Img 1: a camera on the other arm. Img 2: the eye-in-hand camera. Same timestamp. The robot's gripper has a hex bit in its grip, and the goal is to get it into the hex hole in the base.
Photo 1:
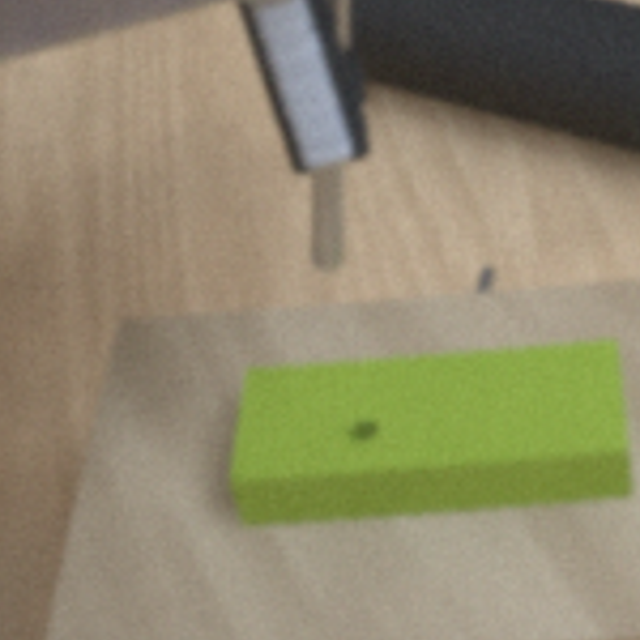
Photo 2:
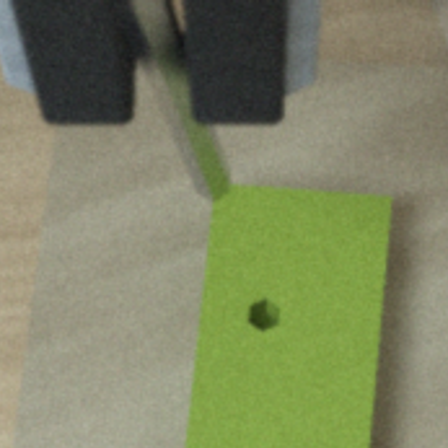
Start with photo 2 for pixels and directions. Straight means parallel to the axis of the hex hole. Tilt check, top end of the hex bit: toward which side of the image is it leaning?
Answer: Left
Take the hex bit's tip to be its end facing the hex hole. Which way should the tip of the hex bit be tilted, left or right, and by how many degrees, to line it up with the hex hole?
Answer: Left, 5 degrees
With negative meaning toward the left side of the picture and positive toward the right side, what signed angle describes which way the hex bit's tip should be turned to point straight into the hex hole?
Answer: -5°
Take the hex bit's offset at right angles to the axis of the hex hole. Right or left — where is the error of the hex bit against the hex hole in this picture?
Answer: Left
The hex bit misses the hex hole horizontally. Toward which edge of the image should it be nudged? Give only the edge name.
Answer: right
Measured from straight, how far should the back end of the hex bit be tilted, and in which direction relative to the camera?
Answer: 8°, away from the camera
